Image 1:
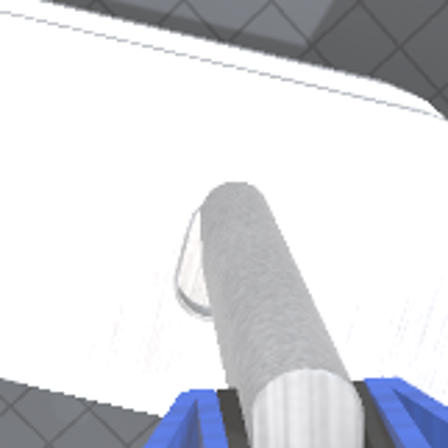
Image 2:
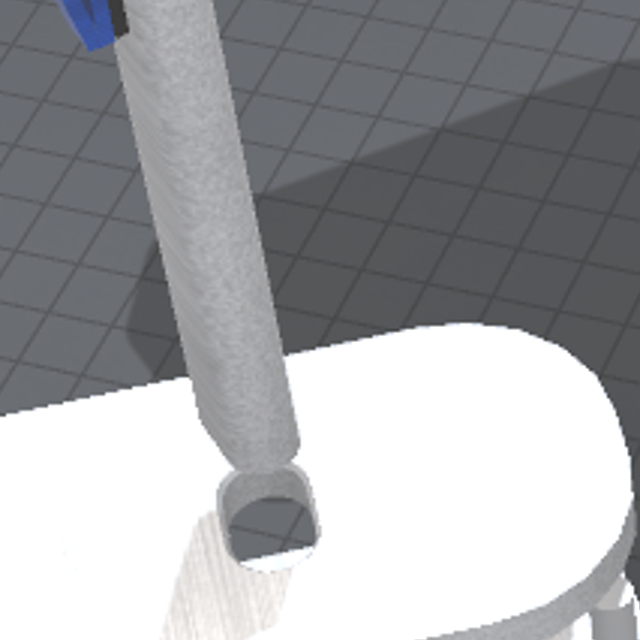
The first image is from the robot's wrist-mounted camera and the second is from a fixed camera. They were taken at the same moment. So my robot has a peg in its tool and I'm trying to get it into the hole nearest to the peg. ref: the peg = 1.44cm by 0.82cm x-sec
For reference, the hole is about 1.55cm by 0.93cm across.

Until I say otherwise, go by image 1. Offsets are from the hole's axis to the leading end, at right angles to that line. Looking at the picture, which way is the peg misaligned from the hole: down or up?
Up
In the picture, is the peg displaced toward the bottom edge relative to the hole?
No
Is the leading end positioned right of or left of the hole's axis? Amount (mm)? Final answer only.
1 mm right
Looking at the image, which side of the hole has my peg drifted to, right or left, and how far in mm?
Right, 1 mm
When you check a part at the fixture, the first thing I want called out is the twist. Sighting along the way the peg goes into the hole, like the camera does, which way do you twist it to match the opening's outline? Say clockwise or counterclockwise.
clockwise
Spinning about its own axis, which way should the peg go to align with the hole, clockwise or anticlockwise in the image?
It should go clockwise.
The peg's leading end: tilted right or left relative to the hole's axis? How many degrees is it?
0°
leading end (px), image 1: x=235, y=240
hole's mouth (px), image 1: x=221, y=259
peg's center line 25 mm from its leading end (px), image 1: x=253, y=295
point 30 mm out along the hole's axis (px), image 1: x=239, y=327
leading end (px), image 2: x=249, y=430
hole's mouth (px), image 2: x=268, y=514
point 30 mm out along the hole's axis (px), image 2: x=226, y=317
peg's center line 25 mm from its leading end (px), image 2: x=213, y=262
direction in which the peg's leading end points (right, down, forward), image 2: [0.08, 0.67, 0.74]
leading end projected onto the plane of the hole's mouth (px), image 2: x=261, y=484
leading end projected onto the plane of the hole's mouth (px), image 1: x=230, y=224
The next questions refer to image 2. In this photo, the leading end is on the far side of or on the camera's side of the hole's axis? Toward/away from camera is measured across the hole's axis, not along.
far side
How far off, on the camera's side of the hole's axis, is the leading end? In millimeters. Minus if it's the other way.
-5
